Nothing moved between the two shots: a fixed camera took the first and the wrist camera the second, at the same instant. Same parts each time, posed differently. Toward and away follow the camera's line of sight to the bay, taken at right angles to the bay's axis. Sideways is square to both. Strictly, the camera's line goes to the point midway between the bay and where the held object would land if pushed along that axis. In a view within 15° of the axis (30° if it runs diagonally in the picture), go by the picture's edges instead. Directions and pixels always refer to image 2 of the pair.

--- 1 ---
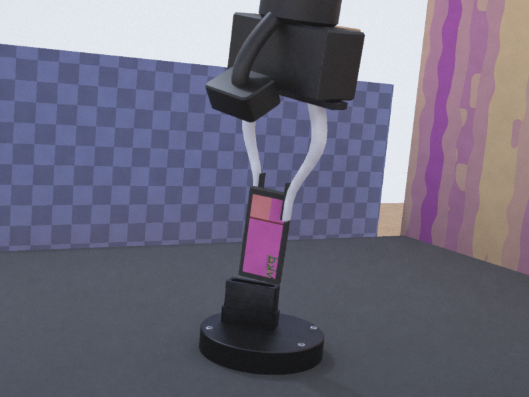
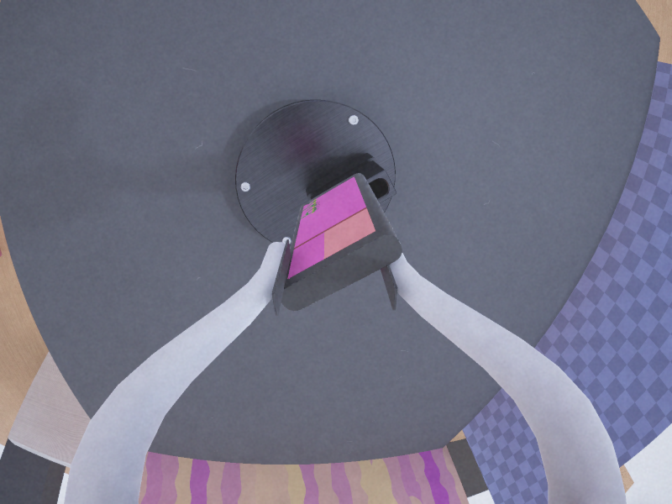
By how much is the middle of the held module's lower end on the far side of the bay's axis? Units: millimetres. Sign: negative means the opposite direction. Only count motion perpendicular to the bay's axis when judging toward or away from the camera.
-14.0

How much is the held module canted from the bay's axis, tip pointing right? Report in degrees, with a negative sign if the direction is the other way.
5

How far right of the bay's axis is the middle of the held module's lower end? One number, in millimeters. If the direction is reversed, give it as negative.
-10.1

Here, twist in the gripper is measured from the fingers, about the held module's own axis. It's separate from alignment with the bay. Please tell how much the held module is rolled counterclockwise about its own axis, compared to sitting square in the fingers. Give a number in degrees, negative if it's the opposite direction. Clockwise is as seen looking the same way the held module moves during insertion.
29
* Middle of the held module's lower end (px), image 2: (333, 196)
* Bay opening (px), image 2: (356, 201)
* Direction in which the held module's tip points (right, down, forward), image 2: [-0.02, -0.48, 0.88]

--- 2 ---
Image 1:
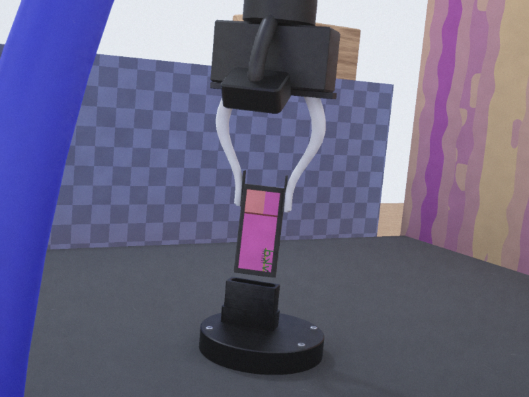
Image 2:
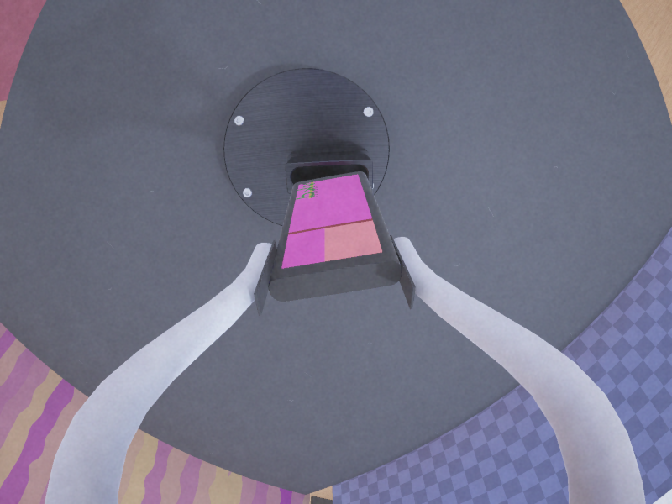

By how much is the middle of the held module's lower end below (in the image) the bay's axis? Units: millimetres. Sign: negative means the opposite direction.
2.9

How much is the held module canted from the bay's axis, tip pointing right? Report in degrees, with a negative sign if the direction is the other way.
0

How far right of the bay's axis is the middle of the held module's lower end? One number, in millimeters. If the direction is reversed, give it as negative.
0.1

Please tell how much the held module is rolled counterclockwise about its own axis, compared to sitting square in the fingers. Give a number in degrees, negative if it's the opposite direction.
8
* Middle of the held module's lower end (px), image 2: (329, 184)
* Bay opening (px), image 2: (329, 176)
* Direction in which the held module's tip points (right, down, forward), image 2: [-0.03, -0.57, 0.82]
